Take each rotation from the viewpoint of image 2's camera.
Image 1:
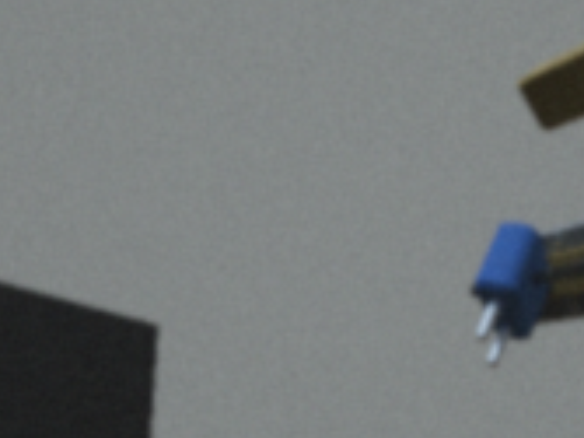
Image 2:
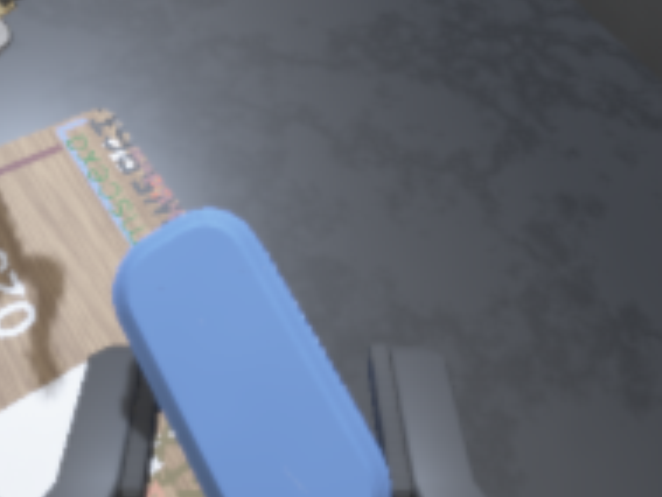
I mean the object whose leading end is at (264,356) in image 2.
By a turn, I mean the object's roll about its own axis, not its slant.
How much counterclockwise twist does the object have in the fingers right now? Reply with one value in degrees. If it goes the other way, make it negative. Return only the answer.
+32
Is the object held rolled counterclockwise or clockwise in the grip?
counterclockwise
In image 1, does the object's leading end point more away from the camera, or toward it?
toward
